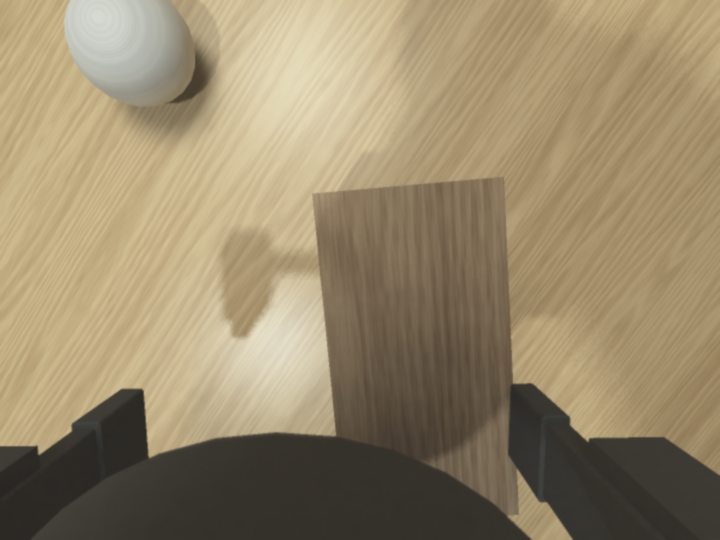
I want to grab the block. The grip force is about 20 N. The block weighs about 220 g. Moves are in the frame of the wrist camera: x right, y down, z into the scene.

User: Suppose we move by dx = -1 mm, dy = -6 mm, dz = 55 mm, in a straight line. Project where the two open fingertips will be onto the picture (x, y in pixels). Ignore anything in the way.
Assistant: (212, 362) and (460, 359)

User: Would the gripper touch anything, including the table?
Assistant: Yes
